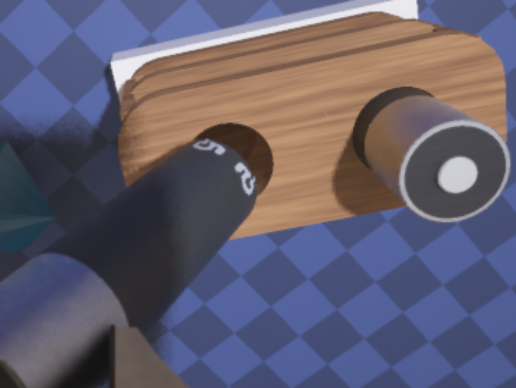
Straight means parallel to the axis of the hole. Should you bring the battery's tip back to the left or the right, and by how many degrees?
The left, 30°

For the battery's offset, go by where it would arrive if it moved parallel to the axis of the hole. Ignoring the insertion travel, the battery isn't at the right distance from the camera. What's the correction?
Move it farther from the camera.

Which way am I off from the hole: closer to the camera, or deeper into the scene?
Closer to the camera.

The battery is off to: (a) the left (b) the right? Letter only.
a
